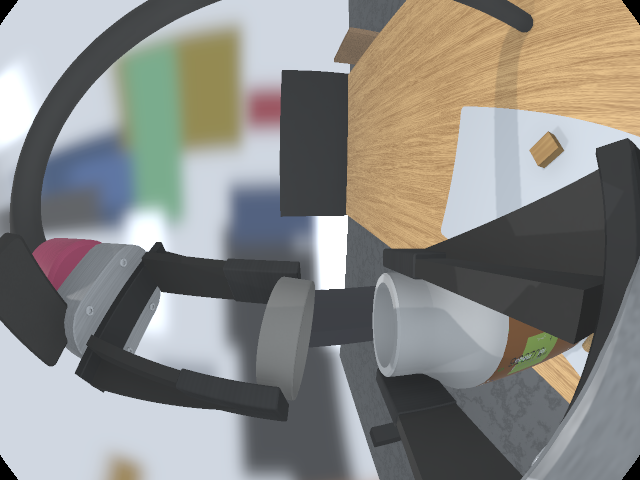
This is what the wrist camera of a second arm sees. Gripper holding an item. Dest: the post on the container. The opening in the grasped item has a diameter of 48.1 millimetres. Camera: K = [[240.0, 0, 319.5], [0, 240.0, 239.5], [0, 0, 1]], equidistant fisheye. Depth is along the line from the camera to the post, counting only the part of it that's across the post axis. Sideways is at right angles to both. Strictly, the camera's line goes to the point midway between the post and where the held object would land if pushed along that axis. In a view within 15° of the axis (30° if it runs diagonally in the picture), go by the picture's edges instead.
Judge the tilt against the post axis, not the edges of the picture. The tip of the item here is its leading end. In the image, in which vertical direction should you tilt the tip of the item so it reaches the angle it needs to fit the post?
Up

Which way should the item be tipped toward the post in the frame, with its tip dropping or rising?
rising

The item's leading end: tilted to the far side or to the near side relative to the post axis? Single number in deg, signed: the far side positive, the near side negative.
-1

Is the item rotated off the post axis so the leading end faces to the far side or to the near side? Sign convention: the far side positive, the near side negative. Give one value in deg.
-1

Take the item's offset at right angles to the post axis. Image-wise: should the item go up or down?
Up

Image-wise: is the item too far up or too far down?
Too far down

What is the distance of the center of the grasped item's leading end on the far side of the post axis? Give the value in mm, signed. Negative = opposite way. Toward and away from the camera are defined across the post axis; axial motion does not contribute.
-3.9

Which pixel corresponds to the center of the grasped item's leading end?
(305, 341)

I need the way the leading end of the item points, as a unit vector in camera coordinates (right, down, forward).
[0.99, 0.12, -0.09]

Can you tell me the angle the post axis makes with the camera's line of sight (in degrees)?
76 degrees

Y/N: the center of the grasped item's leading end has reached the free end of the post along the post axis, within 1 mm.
no

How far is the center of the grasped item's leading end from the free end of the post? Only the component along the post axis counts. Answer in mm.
33.1 mm

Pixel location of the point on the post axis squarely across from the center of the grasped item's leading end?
(306, 326)

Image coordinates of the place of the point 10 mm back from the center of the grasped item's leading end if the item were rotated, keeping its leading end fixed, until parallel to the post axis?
(281, 340)

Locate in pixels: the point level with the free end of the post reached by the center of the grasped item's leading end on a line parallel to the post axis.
(385, 339)

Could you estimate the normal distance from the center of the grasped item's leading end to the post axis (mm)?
7.4 mm
